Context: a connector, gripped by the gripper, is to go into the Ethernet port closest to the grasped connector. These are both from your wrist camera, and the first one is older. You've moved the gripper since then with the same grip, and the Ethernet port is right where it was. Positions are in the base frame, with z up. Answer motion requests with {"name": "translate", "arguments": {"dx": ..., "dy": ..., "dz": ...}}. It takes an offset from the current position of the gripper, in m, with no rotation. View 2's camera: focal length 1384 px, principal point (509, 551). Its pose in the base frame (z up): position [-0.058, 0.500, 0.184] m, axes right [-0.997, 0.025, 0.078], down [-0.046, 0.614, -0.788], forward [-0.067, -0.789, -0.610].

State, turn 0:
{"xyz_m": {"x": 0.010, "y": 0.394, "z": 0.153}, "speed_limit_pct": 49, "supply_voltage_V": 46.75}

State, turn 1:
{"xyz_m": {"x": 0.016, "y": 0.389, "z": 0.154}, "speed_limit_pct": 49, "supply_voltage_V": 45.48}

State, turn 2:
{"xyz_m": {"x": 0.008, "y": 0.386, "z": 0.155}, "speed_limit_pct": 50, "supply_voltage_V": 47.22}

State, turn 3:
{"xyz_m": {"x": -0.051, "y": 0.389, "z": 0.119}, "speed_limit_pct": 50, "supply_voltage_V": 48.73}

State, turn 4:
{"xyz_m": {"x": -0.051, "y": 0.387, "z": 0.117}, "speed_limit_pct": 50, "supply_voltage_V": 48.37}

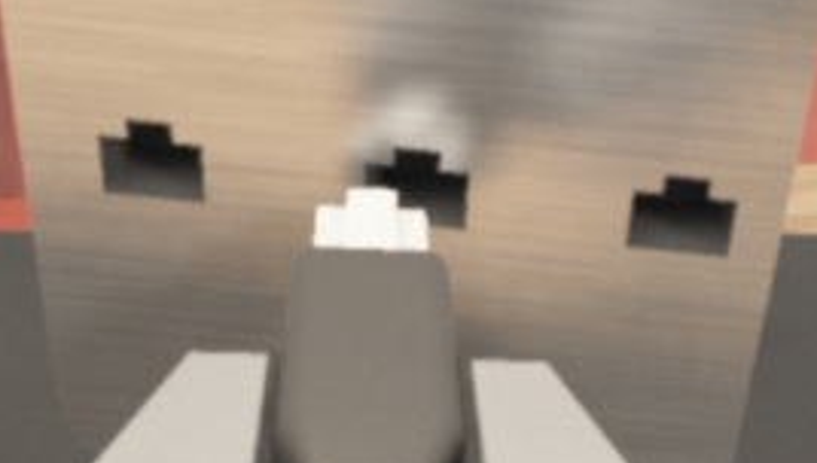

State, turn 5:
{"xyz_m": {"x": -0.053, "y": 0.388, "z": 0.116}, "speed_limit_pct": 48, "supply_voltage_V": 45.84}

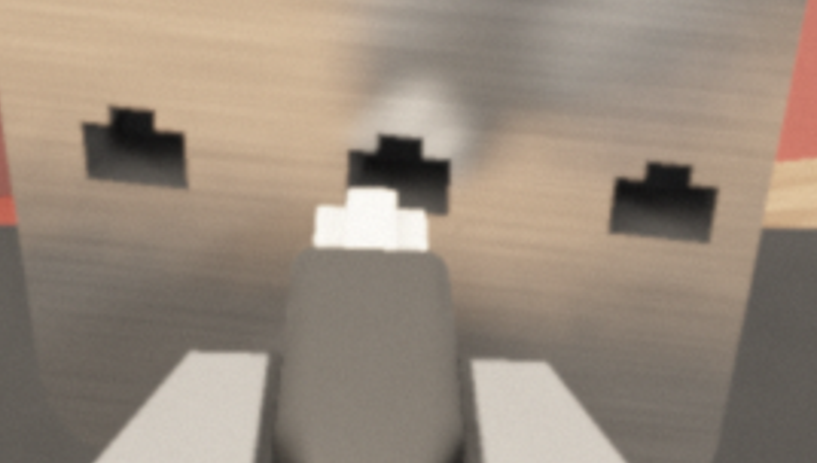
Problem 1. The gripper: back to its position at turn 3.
{"name": "translate", "arguments": {"dx": 0.002, "dy": 0.001, "dz": 0.003}}
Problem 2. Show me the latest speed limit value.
48%
